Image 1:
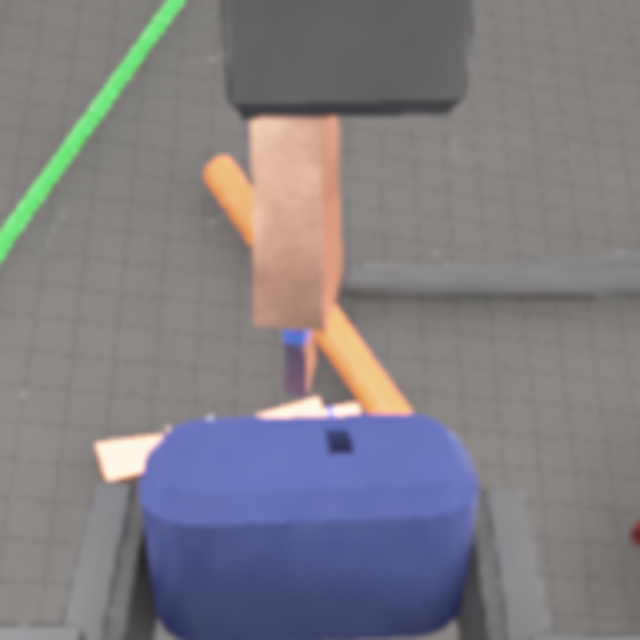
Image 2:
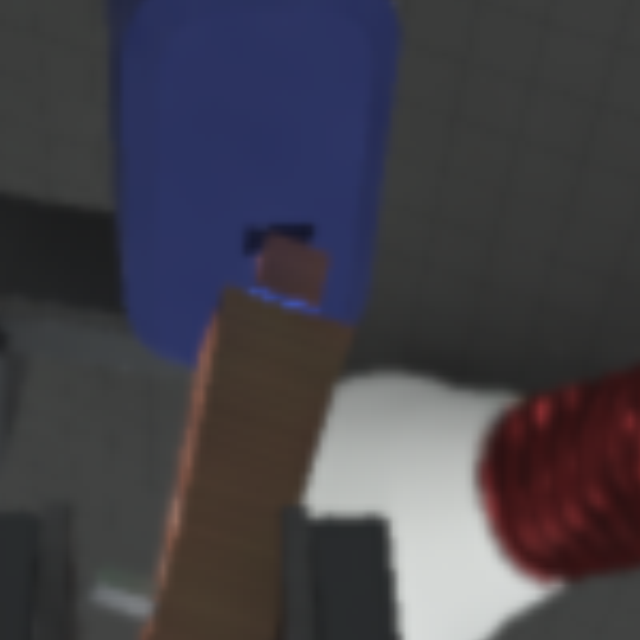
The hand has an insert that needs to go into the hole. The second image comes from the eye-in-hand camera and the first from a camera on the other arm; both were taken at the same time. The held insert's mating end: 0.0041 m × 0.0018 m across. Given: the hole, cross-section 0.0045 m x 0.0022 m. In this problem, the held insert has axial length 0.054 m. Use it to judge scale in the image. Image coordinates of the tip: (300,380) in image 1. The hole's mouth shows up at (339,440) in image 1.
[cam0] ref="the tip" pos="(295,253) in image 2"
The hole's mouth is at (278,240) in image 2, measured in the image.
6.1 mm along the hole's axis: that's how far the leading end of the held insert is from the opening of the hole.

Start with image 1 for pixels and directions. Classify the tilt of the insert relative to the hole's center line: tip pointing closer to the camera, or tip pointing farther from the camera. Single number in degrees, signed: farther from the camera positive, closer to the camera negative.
16
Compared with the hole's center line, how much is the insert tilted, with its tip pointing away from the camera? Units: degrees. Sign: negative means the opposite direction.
16
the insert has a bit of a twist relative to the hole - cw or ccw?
cw
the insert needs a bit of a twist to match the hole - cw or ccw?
ccw
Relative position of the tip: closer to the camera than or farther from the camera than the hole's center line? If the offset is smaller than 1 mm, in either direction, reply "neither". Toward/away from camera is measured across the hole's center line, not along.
neither
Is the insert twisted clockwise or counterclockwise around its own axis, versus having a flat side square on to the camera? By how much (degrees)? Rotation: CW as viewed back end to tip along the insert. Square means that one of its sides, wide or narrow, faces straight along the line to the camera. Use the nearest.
Hard to tell from this view: somewhere between 34° clockwise and 0°. I'd look again from closer, or from another side.
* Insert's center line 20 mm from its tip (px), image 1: (296,157)
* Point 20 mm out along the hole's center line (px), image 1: (344,214)
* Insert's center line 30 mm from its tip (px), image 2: (215,602)
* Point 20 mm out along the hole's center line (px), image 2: (323,450)
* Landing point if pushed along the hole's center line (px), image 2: (282,194)
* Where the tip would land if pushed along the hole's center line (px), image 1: (300,441)
